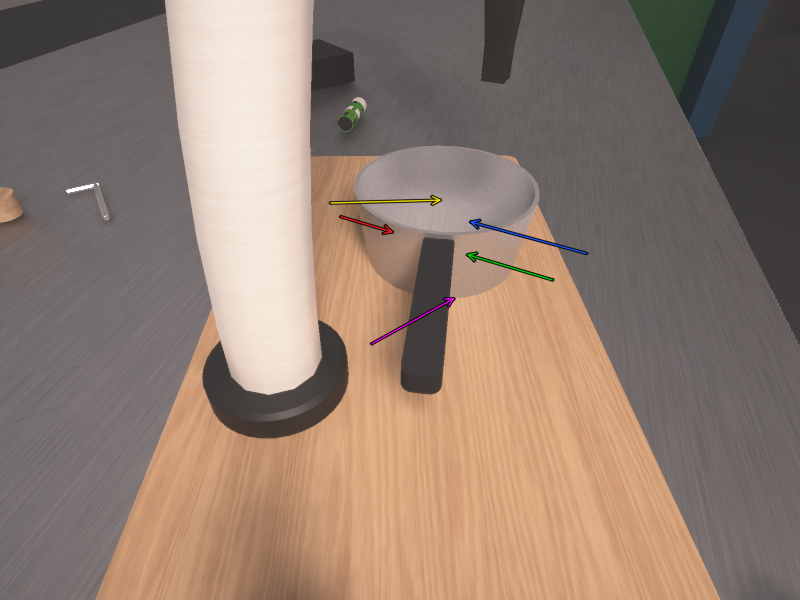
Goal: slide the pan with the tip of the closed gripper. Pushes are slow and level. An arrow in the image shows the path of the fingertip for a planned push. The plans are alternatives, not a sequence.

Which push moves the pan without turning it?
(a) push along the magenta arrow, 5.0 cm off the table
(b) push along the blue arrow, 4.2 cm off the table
(b)
